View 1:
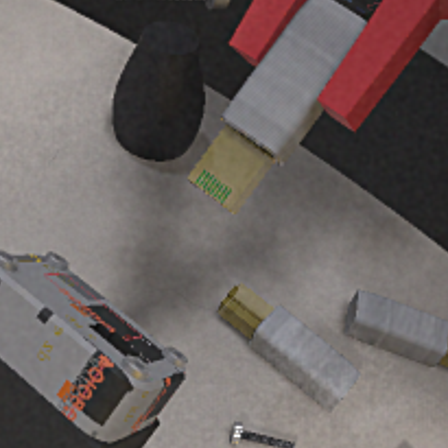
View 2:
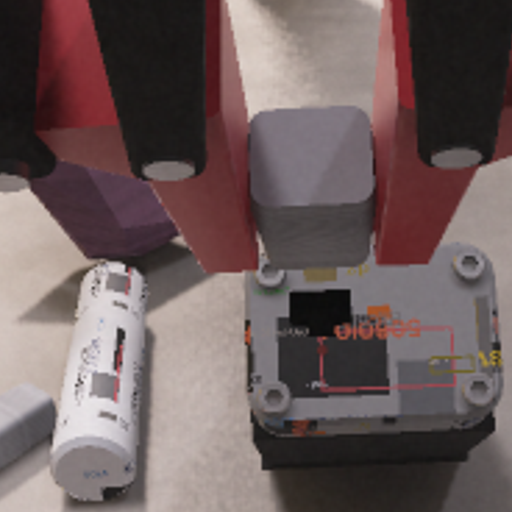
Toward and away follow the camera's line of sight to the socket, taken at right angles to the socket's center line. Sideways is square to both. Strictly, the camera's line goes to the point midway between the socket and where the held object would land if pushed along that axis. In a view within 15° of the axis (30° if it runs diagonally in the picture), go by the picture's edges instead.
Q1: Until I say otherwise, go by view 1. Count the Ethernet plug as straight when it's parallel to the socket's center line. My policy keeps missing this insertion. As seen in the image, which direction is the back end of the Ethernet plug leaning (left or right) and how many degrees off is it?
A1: Right, 2 degrees
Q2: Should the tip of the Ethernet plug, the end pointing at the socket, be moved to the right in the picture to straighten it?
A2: Yes
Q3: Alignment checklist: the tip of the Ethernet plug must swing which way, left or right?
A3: right
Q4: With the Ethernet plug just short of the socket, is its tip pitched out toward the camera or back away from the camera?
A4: Out toward the camera
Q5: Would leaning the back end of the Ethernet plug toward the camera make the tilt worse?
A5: No
